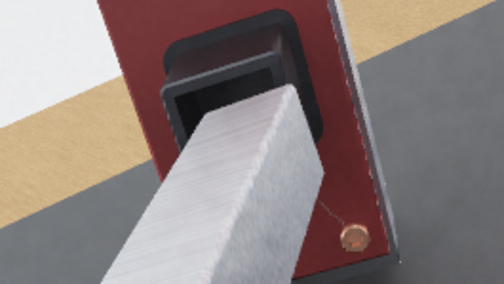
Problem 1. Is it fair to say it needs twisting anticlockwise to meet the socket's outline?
No

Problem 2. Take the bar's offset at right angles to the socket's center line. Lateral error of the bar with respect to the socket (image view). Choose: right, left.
Right

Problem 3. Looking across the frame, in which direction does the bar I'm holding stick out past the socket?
To the right.

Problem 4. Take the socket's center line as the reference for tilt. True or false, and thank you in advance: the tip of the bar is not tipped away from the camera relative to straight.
True

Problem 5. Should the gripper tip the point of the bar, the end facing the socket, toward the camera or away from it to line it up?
Away from it

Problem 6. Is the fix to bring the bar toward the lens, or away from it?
Away from the lens, 1 mm.

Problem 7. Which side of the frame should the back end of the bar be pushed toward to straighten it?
Right

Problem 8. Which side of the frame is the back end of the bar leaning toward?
Left

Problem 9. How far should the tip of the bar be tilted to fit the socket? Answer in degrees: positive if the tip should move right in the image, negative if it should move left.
-6°
